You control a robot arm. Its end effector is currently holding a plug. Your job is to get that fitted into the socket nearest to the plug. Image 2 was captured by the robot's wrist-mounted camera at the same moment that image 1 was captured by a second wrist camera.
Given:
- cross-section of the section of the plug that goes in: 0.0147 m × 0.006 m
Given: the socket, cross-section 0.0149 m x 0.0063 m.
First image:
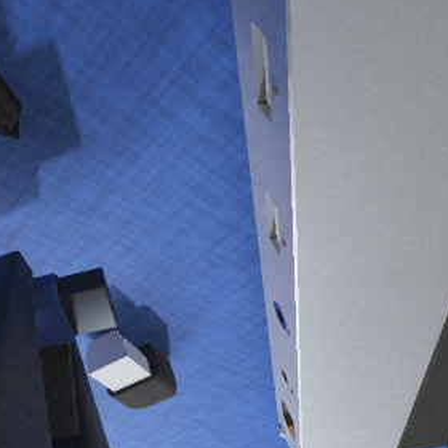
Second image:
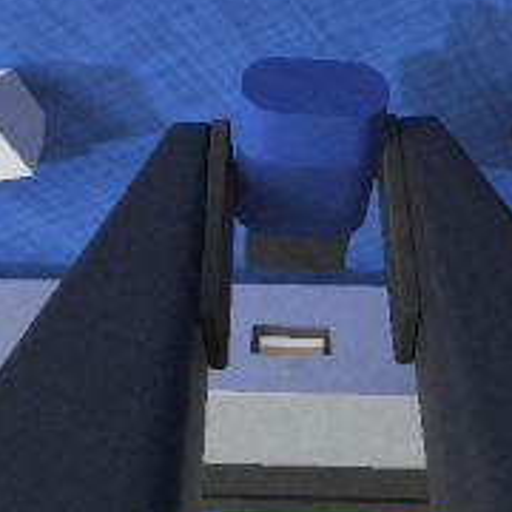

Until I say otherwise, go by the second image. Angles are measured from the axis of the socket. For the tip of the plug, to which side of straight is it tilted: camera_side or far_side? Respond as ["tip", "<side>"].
["tip", "camera_side"]
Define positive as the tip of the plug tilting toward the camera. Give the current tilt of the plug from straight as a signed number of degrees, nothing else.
3
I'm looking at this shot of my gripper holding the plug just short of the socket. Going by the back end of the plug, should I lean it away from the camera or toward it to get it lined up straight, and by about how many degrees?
Toward the camera, 3°
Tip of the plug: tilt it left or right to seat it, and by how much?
Right by 7°
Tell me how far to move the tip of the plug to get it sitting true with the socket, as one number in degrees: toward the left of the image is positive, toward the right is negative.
-7°
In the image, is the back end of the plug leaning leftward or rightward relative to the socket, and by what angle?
Rightward, 7°
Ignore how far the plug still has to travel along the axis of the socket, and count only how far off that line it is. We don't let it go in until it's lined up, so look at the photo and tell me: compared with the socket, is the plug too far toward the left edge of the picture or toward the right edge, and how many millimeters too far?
Toward the right edge, 1 mm
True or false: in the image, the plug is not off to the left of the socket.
True
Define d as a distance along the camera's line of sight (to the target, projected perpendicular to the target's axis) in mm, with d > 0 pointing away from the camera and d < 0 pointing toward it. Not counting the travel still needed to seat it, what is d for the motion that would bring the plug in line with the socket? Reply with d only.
6
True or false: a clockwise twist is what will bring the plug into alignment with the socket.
True
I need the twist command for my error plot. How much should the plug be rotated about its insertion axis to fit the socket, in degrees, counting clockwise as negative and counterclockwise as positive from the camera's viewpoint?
-3°
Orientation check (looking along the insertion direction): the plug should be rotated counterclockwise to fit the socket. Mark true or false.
False
